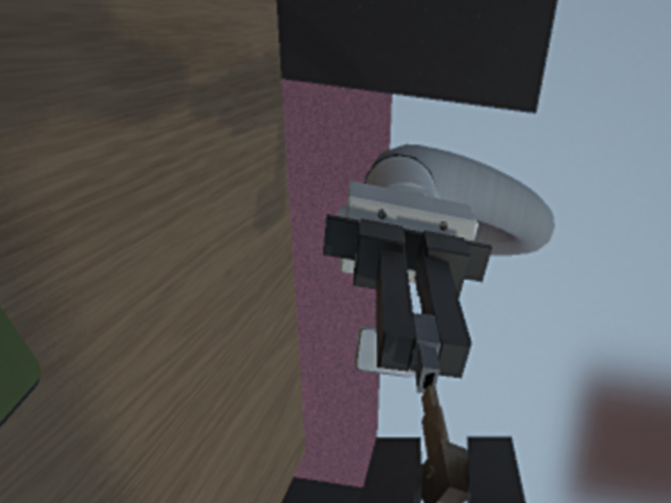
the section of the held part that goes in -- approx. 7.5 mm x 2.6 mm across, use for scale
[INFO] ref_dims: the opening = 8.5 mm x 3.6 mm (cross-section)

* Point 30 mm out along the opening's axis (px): (436, 435)
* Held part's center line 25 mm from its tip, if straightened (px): (434, 440)
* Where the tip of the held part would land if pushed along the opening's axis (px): (425, 378)
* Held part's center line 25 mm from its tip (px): (436, 439)
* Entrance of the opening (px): (428, 381)
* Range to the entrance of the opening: 19.1 cm
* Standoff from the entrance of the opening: 9 mm
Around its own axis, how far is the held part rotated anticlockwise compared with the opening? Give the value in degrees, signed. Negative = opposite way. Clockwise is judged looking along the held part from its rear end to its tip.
-18
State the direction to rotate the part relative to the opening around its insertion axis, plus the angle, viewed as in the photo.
counterclockwise, 18°
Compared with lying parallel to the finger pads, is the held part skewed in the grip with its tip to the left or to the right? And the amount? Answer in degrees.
8° left
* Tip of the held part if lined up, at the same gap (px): (430, 395)
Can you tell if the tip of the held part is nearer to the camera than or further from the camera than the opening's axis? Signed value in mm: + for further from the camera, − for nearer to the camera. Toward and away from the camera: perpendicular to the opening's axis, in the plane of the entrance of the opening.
-1
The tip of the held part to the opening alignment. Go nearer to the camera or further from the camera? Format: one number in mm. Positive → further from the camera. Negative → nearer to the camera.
1
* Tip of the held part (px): (427, 392)
